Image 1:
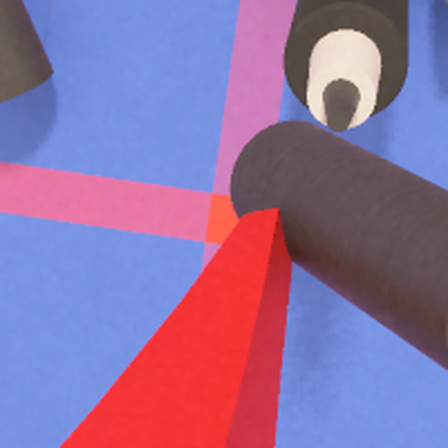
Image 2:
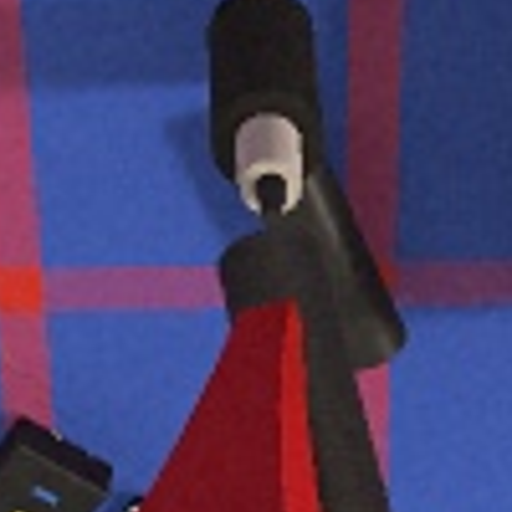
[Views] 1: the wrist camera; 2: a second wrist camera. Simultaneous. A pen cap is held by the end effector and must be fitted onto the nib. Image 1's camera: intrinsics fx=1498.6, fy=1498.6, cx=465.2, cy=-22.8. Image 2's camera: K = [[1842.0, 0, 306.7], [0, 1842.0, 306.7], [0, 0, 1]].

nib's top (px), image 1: (338, 121)
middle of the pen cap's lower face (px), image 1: (287, 180)
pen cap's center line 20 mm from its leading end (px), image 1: (382, 237)
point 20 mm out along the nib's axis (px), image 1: (328, 195)
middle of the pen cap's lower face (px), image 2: (268, 256)
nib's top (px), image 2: (272, 219)
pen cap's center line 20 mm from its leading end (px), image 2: (307, 413)
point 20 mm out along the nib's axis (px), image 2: (278, 307)
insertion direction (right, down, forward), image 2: [-0.05, -0.53, 0.85]
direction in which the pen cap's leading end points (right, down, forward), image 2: [-0.21, -0.84, 0.50]
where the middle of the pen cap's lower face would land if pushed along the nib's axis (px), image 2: (264, 189)
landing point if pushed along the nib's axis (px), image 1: (298, 123)
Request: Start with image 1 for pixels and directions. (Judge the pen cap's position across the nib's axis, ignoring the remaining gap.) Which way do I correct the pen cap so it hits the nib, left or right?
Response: right
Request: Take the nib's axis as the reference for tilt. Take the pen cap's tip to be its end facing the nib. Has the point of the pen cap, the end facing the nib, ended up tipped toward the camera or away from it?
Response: Away from it
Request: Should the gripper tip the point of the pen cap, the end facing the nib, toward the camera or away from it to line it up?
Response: Toward the camera
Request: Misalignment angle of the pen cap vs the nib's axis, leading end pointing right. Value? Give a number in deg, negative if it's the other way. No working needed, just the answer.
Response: -26
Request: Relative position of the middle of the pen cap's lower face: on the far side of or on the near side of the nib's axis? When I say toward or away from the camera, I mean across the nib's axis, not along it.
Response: far side
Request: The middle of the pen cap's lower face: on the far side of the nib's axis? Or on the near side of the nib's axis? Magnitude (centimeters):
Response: 0.10 cm to the far side
